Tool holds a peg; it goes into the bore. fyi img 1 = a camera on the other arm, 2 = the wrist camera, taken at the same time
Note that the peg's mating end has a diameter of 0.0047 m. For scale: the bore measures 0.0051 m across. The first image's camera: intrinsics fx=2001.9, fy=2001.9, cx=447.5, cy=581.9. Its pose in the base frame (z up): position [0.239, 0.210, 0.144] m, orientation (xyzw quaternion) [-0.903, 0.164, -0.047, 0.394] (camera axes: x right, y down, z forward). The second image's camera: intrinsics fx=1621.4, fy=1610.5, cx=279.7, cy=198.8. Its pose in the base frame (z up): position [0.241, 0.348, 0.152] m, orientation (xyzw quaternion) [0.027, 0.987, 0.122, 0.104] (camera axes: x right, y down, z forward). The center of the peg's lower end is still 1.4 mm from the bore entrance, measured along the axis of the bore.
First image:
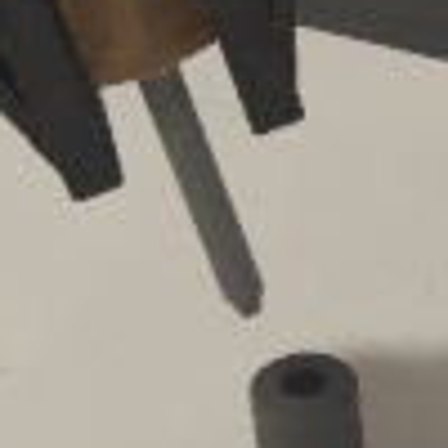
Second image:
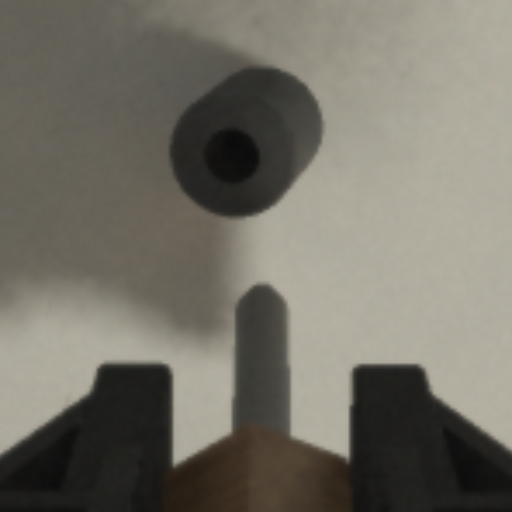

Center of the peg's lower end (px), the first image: (251, 312)
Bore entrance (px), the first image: (303, 382)
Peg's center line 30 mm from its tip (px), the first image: (151, 57)
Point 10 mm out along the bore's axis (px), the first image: (294, 306)
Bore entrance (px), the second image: (231, 156)
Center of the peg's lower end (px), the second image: (262, 294)
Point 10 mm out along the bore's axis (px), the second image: (205, 182)
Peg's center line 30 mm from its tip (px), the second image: (260, 502)
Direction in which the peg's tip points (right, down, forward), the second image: [-0.01, -0.47, 0.88]
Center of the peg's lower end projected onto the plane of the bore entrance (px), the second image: (265, 290)
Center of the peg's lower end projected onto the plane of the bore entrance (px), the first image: (253, 322)

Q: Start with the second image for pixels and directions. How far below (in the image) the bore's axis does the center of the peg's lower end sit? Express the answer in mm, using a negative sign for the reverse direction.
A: 12.5

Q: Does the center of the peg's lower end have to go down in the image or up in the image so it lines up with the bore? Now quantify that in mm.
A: Up, 12.5 mm

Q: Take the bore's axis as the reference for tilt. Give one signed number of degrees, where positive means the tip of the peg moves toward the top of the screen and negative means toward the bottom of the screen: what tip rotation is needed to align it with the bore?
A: -13

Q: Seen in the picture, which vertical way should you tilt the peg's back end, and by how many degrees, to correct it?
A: Up, 13°

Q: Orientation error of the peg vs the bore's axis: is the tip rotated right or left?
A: Left

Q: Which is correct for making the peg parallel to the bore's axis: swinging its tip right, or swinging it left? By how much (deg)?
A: Right, 12 degrees

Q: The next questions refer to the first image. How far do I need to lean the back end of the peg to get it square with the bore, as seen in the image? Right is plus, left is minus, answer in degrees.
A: 13°

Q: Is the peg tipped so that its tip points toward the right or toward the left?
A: Its tip points toward the right.
